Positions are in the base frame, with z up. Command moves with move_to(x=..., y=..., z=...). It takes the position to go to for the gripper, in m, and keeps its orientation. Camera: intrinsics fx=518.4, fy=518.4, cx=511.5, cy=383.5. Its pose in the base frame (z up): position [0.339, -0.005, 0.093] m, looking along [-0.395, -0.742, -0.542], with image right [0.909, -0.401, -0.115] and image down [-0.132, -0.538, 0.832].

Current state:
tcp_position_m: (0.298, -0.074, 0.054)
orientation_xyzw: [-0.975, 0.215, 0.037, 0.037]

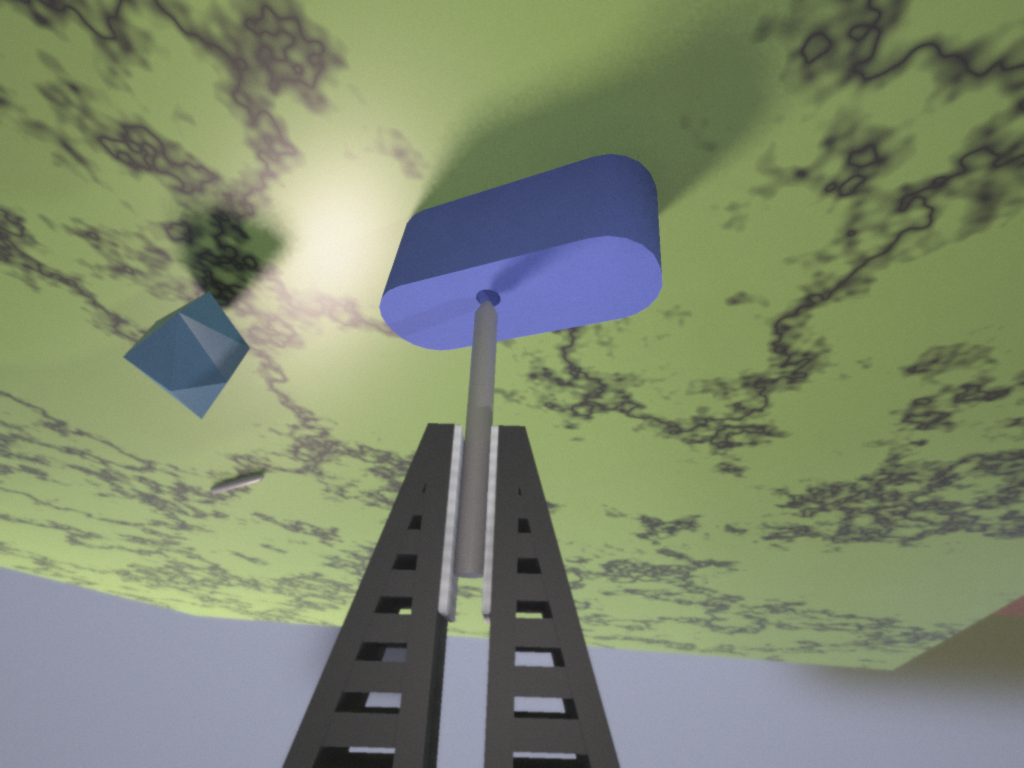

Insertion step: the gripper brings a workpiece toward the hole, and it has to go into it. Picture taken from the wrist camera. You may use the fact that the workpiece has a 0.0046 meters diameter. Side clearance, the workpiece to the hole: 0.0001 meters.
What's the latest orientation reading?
[-0.975, 0.215, 0.037, 0.037]
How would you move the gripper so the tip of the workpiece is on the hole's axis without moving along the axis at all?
move_to(x=0.298, y=-0.074, z=0.054)
